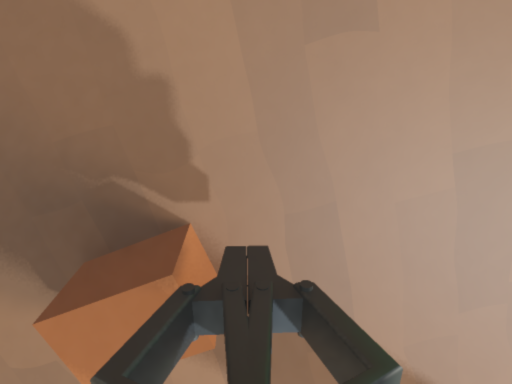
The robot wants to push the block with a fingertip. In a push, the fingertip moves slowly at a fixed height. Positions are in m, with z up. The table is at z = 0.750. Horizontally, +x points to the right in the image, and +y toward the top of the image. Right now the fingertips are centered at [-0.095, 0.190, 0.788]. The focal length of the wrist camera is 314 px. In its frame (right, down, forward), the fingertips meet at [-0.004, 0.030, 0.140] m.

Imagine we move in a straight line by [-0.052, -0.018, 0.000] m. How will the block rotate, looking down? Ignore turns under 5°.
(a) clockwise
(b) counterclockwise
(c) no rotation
b

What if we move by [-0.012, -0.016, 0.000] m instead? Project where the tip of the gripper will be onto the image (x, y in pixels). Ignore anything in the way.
[221, 290]

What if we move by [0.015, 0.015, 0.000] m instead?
[282, 228]

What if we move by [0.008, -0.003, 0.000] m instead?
[264, 265]

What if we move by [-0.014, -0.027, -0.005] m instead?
[219, 302]
